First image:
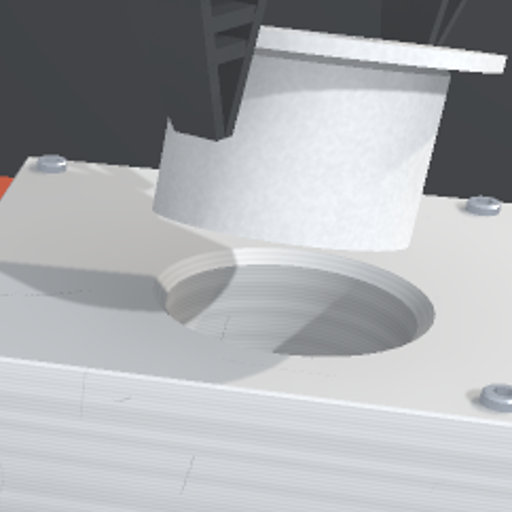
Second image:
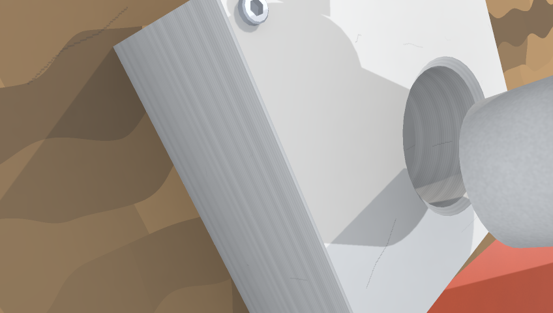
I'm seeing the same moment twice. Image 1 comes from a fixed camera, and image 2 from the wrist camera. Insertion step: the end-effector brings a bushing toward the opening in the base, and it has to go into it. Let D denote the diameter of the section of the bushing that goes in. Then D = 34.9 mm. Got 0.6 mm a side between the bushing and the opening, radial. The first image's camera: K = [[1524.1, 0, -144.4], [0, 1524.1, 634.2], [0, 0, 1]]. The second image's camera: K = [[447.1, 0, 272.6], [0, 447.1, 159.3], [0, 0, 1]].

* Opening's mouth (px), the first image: [291, 298]
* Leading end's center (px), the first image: [278, 225]
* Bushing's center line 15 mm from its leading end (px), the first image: [302, 111]
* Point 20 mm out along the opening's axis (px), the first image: [315, 162]
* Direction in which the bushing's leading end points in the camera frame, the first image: [-0.10, 0.91, 0.40]
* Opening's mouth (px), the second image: [451, 136]
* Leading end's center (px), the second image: [506, 171]
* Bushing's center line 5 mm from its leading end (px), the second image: [528, 166]
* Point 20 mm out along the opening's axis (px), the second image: [536, 133]
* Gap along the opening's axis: 13 mm
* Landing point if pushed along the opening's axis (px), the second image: [452, 169]
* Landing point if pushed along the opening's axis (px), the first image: [263, 315]
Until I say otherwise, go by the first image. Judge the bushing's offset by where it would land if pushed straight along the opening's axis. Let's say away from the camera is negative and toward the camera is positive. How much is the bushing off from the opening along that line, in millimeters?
+8 mm
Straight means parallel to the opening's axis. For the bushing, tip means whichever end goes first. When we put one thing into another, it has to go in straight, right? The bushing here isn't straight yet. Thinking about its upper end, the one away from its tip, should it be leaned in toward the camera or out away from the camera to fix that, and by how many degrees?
In toward the camera, 12.6 degrees.
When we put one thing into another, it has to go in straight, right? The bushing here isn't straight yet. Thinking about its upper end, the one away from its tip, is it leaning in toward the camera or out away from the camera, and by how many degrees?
Out away from the camera, 12.6 degrees.
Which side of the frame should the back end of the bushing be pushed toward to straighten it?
Left
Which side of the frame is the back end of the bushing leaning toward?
Right
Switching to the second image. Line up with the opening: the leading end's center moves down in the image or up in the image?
Up
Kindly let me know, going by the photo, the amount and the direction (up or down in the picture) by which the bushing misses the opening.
Down, 8 mm
